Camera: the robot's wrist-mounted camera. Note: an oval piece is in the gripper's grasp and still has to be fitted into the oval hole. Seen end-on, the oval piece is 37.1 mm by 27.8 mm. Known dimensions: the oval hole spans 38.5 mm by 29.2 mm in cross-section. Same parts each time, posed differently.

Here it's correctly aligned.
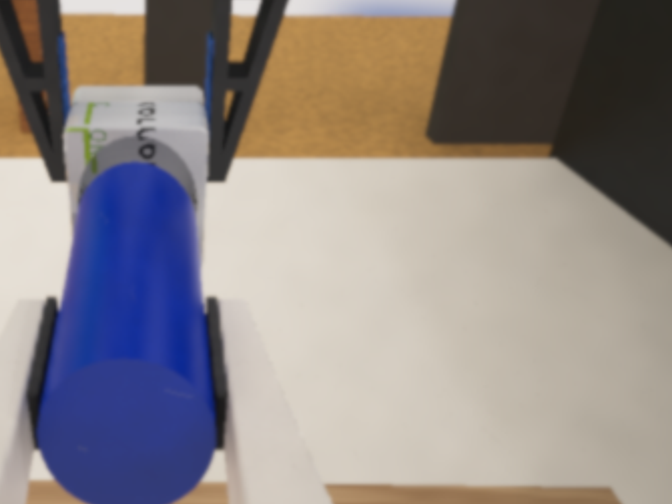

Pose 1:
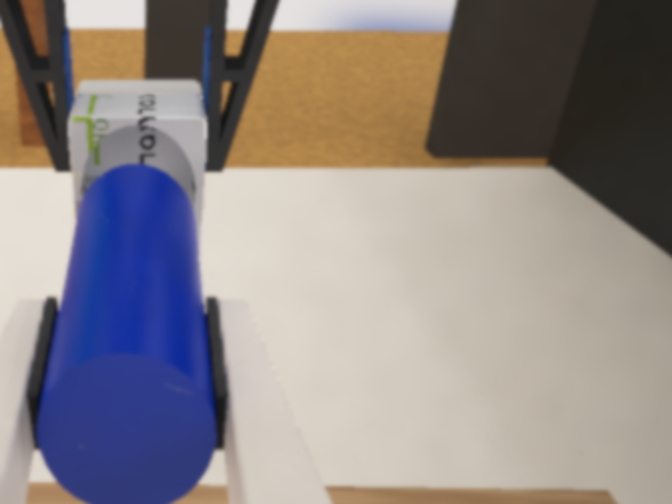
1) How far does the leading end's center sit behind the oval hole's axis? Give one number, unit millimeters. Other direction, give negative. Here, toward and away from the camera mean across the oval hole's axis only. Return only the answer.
-0.1
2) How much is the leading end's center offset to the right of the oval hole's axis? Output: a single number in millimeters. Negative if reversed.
0.0
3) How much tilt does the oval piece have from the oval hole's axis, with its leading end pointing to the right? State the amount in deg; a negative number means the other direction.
0.0
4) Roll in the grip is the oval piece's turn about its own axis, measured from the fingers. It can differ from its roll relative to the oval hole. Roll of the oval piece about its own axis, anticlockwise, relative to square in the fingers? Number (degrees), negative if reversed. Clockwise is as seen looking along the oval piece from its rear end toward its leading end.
0.0
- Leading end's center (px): (136, 234)

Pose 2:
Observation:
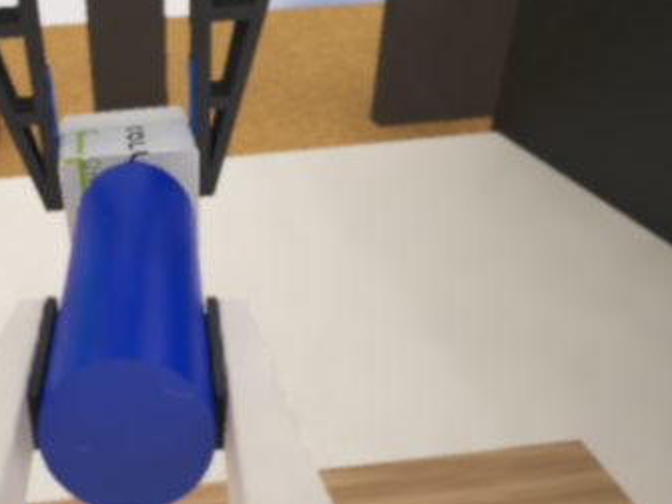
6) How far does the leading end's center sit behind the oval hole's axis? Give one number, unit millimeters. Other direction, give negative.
-7.5
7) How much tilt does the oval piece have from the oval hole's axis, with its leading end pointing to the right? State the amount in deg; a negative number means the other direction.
+6.2
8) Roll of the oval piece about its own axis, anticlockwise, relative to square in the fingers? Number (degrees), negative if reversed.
0.0
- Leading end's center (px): (136, 231)

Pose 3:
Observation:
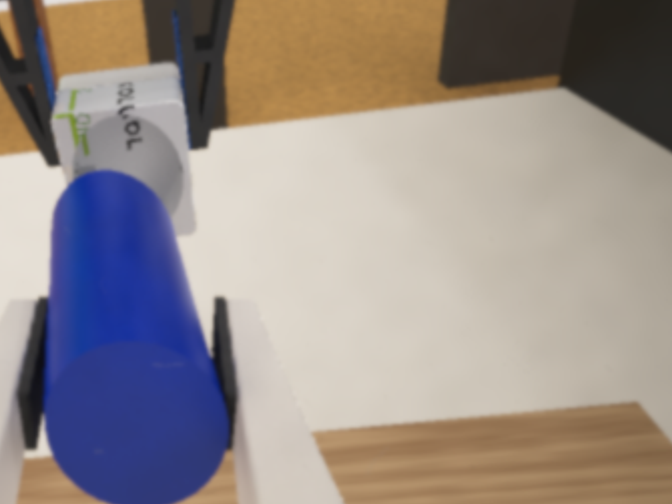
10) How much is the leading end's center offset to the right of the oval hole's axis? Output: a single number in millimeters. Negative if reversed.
-3.2
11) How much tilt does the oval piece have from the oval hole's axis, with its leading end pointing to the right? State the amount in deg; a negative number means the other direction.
-4.8
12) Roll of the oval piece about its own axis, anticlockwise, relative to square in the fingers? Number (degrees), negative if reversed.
+16.0
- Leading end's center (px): (114, 240)

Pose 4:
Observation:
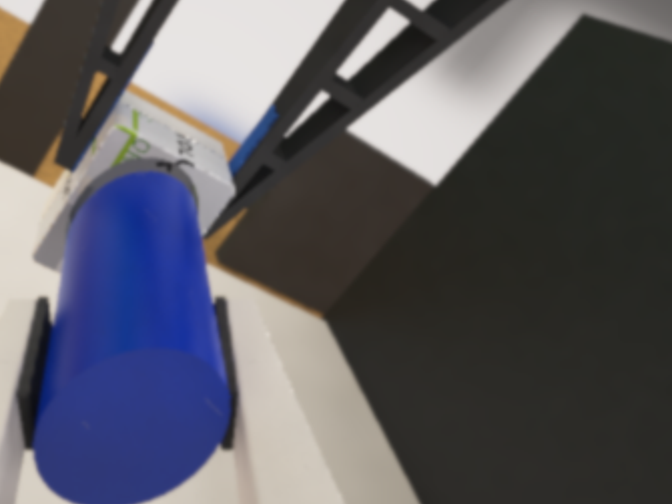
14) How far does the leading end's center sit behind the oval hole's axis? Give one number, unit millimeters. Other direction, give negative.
-0.1
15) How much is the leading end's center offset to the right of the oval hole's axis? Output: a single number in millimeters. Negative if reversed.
-0.1
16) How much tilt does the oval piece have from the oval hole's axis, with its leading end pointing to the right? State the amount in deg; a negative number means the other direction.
+0.1
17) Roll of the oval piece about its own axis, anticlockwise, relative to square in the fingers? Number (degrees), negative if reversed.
-31.3
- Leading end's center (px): (130, 238)

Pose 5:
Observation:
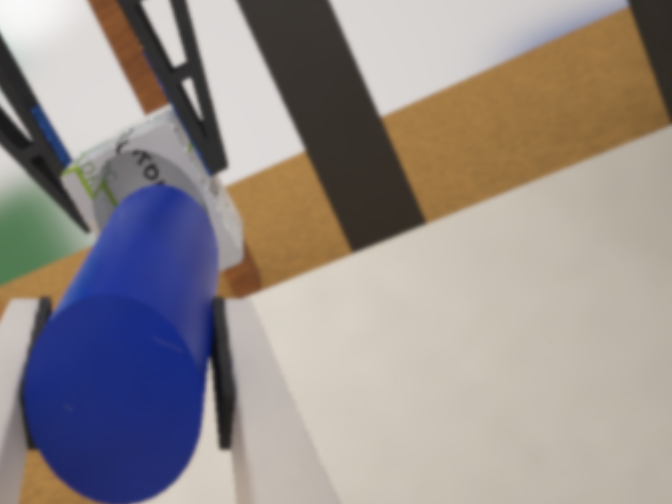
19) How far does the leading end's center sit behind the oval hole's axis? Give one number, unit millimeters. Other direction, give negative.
+1.5
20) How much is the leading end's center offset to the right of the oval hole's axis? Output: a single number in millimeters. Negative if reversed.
+4.8
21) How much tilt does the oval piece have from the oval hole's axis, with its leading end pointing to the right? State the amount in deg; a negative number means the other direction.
+1.2
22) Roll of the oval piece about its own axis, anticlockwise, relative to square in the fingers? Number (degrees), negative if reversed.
-2.3
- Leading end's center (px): (159, 260)

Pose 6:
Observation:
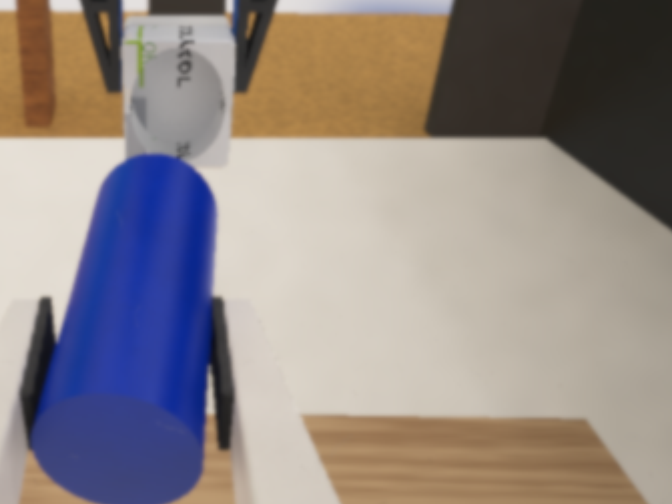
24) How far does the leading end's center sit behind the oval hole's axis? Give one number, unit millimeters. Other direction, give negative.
-1.5
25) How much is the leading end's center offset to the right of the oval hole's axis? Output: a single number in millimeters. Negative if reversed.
-6.6
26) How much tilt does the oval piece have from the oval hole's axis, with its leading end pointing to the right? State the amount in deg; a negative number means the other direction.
+6.8
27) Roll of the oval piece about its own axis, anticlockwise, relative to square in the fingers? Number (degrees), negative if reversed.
-2.6
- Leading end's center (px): (155, 218)

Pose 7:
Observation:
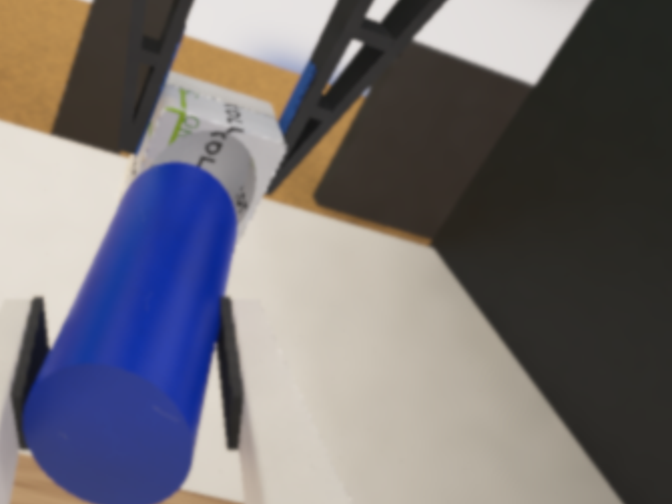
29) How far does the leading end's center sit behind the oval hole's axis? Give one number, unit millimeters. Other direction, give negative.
-5.1
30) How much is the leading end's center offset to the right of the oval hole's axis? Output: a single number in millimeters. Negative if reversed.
-5.8
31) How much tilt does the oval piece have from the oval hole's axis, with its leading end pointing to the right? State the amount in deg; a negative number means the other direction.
+12.9
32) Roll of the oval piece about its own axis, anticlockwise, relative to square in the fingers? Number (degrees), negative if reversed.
-8.6
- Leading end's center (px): (175, 230)
